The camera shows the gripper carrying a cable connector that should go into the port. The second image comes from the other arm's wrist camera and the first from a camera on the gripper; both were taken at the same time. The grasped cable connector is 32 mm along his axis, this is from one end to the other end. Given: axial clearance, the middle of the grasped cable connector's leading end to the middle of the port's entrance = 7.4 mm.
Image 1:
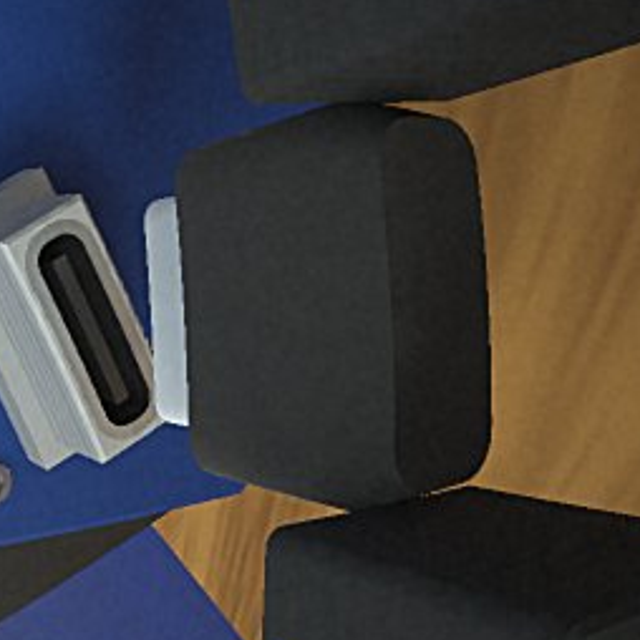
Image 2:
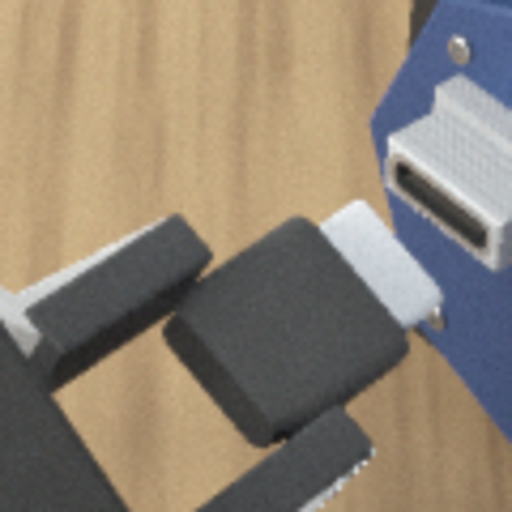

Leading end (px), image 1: (173, 310)
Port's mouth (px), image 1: (96, 331)
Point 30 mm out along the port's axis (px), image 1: (309, 378)
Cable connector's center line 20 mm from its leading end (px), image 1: (315, 307)
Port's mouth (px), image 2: (440, 205)
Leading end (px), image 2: (398, 253)
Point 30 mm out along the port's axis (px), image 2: (261, 308)
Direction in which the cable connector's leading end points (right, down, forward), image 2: [0.61, -0.47, 0.64]
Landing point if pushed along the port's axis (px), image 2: (440, 229)
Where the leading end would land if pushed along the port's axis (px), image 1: (131, 304)
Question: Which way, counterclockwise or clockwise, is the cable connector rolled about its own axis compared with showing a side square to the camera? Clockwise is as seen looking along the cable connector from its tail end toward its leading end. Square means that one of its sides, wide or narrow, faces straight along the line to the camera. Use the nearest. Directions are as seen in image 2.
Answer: Counterclockwise
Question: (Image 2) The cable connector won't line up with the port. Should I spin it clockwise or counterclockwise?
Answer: Spin it 26° counterclockwise.
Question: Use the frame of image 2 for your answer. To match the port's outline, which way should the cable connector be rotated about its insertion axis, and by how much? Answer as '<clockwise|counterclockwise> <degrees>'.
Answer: counterclockwise 26
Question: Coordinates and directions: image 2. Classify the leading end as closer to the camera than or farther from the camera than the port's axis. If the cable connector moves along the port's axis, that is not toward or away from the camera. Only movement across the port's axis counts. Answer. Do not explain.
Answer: Farther
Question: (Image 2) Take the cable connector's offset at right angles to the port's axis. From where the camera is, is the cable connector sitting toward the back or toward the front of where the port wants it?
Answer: back
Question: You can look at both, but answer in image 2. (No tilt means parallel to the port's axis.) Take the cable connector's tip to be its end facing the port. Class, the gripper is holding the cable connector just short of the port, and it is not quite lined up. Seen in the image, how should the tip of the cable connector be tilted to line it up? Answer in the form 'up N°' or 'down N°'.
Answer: down 4°
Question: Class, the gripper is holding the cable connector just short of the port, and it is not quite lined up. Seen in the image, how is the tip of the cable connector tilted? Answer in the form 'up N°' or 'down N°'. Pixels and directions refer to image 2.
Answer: up 4°
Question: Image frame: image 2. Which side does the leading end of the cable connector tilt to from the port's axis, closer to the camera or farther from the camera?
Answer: Farther
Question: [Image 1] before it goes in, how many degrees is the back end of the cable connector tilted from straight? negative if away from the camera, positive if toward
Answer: +4°
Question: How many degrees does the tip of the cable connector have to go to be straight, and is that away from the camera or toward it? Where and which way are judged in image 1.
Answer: 4°, toward the camera
